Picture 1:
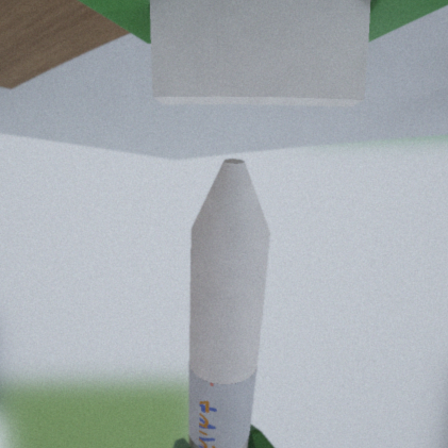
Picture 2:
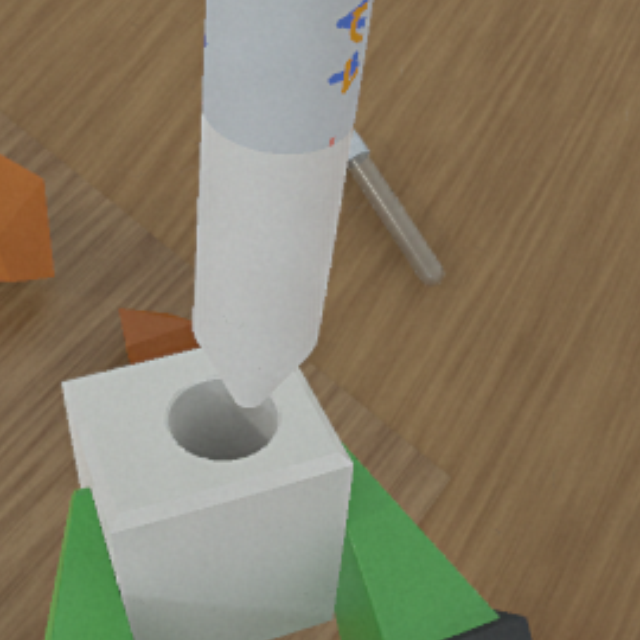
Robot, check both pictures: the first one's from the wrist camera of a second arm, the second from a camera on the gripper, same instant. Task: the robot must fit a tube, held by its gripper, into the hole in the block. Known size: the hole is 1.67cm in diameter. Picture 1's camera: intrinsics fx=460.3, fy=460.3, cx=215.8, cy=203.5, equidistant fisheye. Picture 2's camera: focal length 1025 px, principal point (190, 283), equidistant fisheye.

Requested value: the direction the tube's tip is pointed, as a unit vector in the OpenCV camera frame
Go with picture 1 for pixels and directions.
[0.04, -0.94, -0.33]
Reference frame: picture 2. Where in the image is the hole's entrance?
(223, 416)
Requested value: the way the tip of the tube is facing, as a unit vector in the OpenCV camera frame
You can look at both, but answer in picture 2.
[-0.03, 0.71, 0.71]
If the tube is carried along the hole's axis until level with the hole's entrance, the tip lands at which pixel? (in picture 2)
(247, 453)
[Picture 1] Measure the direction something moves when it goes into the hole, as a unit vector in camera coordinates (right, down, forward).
[0.00, -0.91, -0.42]
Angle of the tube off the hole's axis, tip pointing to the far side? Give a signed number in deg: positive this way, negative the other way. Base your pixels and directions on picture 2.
4
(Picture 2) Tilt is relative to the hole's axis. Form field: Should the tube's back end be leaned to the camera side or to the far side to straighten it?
The back end should be leaned 4° to the far side.
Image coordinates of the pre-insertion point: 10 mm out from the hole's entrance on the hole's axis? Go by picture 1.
(237, 138)
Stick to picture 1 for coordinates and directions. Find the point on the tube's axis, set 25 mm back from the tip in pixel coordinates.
(228, 277)
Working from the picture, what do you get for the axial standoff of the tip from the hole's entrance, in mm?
12.0
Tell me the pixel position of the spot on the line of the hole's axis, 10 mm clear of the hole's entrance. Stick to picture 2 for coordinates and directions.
(222, 369)
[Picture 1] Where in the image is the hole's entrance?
(238, 91)
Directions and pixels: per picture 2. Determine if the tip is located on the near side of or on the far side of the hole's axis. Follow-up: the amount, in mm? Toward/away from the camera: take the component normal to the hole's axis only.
7.3 mm to the near side
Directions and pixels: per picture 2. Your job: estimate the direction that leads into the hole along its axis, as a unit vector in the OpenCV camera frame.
[0.04, 0.76, 0.65]
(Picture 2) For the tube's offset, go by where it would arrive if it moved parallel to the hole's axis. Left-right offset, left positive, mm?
-3.6 mm
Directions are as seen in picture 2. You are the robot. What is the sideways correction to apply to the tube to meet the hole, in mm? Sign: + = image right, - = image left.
-3.6 mm
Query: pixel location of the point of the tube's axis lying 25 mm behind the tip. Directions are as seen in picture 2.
(262, 265)
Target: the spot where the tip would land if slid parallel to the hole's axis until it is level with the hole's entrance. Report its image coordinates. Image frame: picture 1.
(235, 99)
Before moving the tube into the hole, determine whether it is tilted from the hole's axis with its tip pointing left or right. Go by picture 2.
Left
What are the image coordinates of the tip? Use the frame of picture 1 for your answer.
(234, 161)
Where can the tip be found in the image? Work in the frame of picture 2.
(248, 396)
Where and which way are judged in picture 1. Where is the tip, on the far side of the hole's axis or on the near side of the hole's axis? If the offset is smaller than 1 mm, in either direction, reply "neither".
Near side
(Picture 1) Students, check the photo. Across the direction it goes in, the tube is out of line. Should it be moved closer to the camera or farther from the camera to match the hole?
Farther
